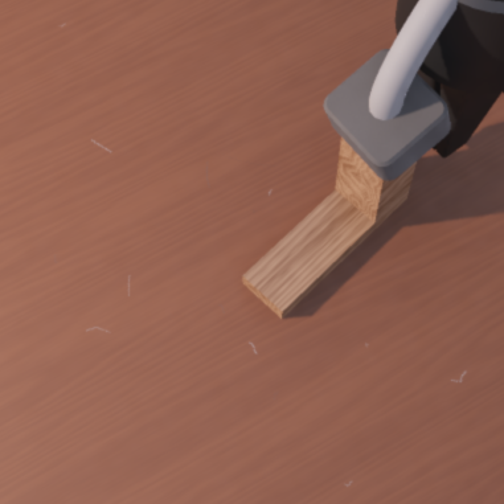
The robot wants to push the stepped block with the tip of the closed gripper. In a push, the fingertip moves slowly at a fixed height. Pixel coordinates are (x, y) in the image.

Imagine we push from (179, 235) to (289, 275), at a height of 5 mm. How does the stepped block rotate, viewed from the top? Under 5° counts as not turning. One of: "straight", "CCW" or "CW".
CCW

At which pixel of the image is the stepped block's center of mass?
(357, 192)

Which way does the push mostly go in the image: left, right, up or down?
right
